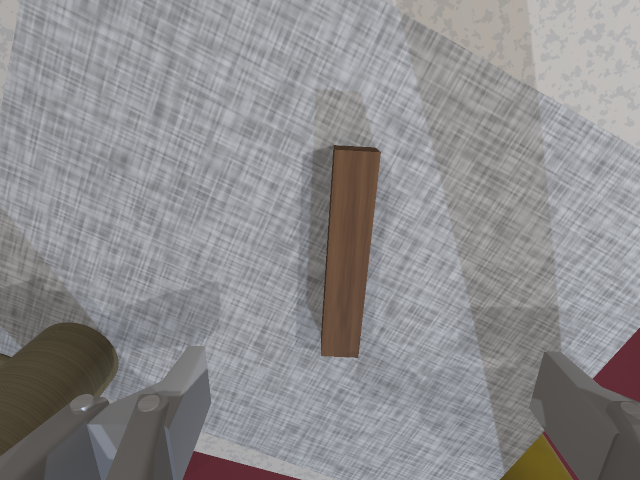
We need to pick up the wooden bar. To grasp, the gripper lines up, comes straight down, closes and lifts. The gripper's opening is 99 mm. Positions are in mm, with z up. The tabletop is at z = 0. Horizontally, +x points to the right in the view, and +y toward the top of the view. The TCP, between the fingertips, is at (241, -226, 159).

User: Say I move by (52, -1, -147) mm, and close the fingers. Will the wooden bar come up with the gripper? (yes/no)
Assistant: no

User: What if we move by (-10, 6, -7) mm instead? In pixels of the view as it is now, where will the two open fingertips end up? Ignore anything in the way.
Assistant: (182, 344) and (496, 349)

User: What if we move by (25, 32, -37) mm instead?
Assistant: (296, 233) and (567, 237)

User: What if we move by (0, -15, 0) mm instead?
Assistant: (213, 413) and (526, 418)

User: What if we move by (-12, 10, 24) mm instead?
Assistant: (125, 411) and (548, 417)

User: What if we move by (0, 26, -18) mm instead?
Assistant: (215, 273) and (523, 278)

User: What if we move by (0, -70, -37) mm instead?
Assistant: (247, 443) and (462, 446)

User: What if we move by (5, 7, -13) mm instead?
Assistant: (231, 332) and (533, 337)
